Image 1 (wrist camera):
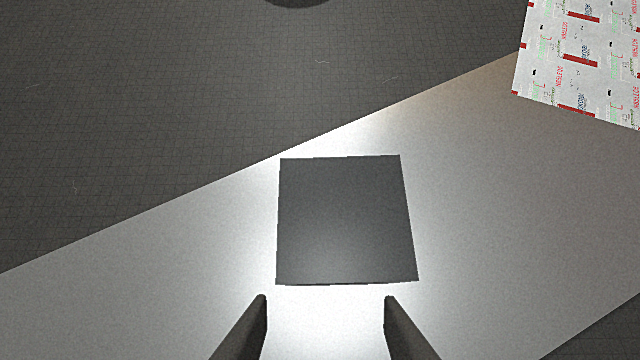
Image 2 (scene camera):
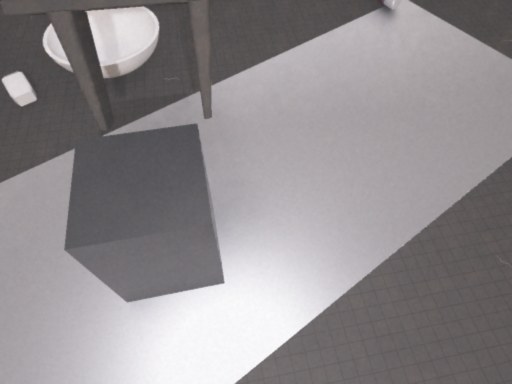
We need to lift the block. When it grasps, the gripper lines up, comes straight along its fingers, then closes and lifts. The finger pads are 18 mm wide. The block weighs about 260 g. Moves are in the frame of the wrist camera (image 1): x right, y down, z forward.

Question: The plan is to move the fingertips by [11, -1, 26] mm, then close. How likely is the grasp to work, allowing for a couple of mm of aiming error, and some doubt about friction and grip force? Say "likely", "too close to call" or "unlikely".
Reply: unlikely
